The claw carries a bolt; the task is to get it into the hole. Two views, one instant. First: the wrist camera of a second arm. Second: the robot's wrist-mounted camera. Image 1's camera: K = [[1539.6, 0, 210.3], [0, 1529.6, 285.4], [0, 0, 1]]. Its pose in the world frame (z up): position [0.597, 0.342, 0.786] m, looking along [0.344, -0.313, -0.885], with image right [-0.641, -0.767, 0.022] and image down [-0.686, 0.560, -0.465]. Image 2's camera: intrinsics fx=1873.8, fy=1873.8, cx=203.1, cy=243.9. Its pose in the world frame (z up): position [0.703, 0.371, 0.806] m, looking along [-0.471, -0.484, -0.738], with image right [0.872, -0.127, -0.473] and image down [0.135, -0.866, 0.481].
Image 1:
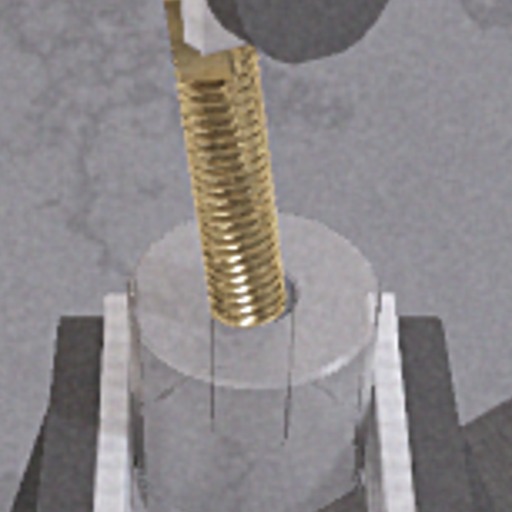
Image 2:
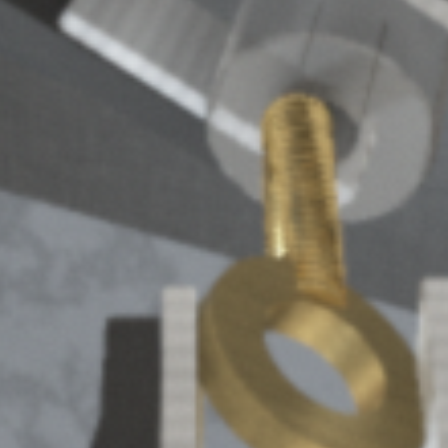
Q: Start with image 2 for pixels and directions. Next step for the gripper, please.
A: Swing the bolt's back end 11.9° left and 3.6° to the far side, pivoting on its tip. Shift the bolt 2 mm right and 1 mm to the far side. Then guide it straight in.
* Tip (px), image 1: [248, 306]
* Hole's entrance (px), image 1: [253, 290]
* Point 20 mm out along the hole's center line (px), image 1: [260, 85]
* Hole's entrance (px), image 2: [319, 134]
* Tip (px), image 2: [295, 121]
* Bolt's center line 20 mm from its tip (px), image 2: [305, 279]
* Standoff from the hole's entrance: 1 mm
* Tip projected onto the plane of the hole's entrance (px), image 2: [297, 116]
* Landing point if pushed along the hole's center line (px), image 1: [248, 313]
